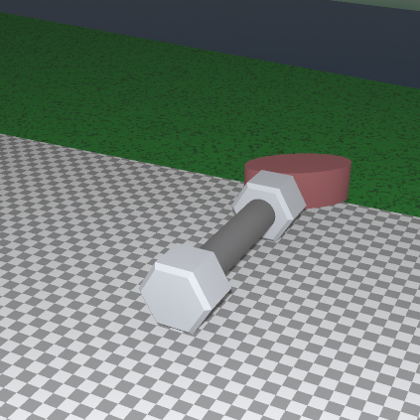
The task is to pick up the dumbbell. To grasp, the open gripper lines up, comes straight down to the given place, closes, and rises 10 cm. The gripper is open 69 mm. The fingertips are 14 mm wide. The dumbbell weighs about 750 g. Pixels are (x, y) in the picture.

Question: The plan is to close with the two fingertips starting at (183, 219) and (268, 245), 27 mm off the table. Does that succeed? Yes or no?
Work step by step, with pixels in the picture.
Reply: Way in: clear.
The fingers overlap it by 6 mm from their tips.
They meet a corner or a slope.
That's too steep for friction to hold.
Answer: No
